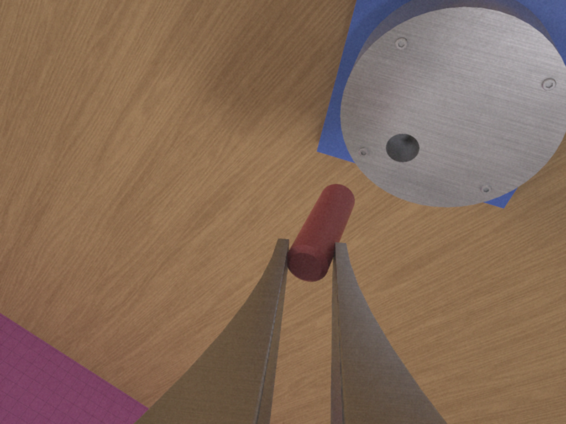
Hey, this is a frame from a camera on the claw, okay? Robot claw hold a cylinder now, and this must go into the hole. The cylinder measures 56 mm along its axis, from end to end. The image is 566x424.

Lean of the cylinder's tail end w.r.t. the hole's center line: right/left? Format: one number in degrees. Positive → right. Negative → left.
-3

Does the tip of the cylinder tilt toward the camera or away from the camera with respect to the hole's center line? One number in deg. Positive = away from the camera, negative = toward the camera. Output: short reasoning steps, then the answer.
If it were straight, the cylinder would be seen about 37° from end-on
It's seen about 29° from end-on
Its tail end leans 37 - 29 = 8° toward the camera, so its tip points away from the camera
Final answer: 8

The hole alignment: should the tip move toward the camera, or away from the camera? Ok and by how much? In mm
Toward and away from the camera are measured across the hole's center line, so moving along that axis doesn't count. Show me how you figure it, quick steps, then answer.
Tip at (338, 197), hole at (402, 148)
Gap along the axis ≈ 44.5 mm
Pushed straight in, it lands at (353, 149)
Its miss has a component of 10.6 px away from the camera
Scale that way ≈ 1.68 px/mm
Offset = 10.6 / 1.68 = 6.3 mm
Final answer: toward, 6.3 mm

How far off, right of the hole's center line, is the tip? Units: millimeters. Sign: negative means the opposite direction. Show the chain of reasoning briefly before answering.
Tip at (338, 197), hole at (402, 148)
Gap along the axis ≈ 44.5 mm
Pushed straight in, it lands at (353, 149)
Its miss has a component of 47.3 px left
Scale that way ≈ 1.95 px/mm
Offset = 47.3 / 1.95 = 24.3 mm
Final answer: -24.3
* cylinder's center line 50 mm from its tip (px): (309, 257)
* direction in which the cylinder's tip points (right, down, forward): [0.31, -0.46, 0.83]
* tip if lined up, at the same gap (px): (394, 198)
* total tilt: 10 degrees
